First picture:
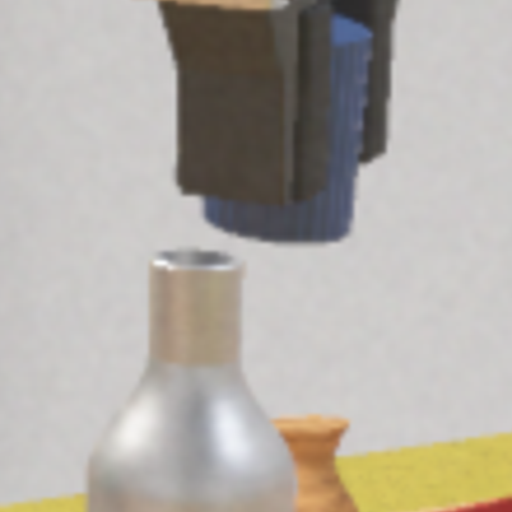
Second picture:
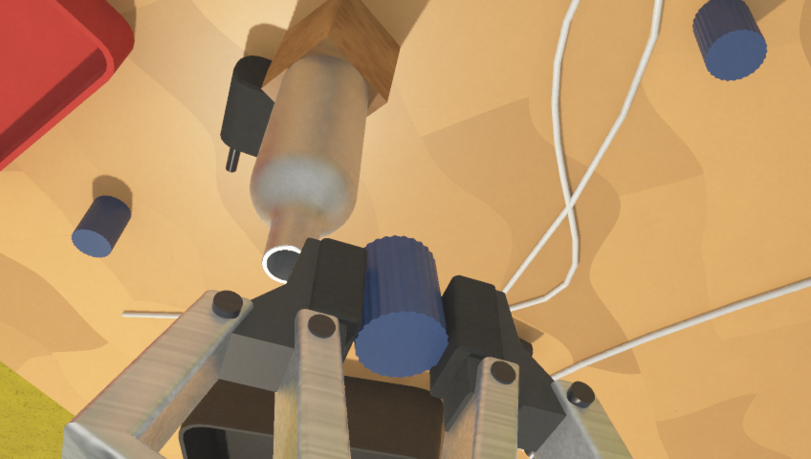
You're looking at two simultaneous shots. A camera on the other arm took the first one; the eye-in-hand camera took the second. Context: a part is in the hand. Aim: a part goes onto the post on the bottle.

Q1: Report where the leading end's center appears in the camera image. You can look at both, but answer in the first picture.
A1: (277, 221)
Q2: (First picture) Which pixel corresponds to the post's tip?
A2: (196, 257)
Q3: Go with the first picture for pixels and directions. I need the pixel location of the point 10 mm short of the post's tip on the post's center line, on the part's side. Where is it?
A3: (198, 174)
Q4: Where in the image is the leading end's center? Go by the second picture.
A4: (394, 268)
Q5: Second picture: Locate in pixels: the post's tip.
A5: (287, 265)
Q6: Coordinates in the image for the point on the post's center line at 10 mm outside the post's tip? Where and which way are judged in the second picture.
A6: (280, 297)
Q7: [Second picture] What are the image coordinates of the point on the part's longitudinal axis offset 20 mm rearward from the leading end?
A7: (401, 339)
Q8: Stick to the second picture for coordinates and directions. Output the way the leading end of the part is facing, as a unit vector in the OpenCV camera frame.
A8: [-0.08, -0.60, 0.80]
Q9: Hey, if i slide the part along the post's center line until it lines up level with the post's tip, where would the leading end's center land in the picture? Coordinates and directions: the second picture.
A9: (395, 238)
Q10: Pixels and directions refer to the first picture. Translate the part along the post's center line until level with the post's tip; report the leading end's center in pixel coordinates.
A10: (274, 305)
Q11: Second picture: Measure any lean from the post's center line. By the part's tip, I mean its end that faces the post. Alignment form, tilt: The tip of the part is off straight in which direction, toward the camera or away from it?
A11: The tip is off straight by 3° away from the camera.
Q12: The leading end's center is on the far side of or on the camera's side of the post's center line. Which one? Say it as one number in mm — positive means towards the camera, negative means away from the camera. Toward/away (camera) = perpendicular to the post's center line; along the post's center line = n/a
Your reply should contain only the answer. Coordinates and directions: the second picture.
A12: 12
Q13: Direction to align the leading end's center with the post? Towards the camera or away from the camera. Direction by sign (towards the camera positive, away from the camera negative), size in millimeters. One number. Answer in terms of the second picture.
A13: -12
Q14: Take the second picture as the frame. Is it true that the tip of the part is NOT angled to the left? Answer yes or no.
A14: no
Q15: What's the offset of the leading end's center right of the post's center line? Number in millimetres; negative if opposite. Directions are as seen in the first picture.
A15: 9
